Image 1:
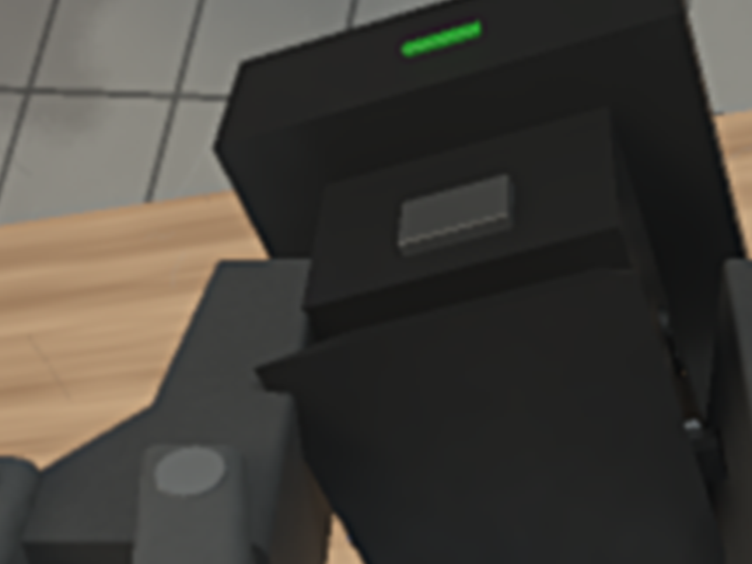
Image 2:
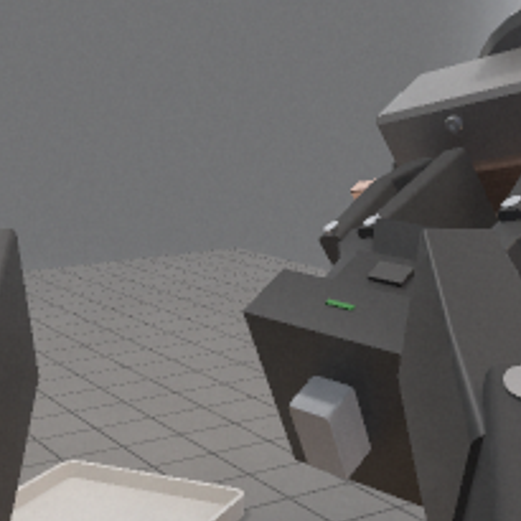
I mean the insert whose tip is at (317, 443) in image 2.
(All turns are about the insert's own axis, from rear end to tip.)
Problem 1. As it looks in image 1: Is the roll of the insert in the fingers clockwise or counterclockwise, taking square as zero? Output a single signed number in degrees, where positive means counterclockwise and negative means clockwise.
17
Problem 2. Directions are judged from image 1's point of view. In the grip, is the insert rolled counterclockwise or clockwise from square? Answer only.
counterclockwise
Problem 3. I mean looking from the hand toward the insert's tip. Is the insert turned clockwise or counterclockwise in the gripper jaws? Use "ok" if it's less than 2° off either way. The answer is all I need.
counterclockwise
